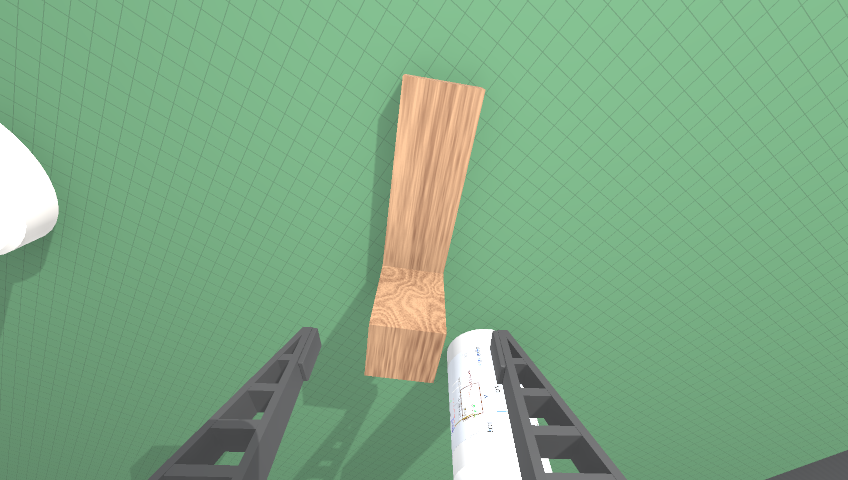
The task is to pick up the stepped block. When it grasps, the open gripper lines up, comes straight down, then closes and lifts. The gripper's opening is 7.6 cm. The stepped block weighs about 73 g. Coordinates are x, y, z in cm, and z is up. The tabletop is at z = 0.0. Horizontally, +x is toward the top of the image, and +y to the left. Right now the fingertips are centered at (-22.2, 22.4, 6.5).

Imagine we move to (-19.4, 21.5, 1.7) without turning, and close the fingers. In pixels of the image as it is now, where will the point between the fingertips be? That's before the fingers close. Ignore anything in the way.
(427, 230)

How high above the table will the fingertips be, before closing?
1.7 cm

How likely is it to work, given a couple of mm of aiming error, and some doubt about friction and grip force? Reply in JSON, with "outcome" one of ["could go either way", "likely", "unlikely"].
{"outcome": "unlikely"}

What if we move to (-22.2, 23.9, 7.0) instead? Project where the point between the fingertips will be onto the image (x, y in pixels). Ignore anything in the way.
(368, 346)

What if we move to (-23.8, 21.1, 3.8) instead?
(432, 320)

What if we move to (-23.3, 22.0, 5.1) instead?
(414, 331)

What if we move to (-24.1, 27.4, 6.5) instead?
(301, 364)

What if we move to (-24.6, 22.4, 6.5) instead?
(406, 372)

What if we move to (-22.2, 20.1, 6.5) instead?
(456, 338)

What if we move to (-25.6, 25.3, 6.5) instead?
(349, 384)

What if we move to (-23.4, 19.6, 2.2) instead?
(458, 295)
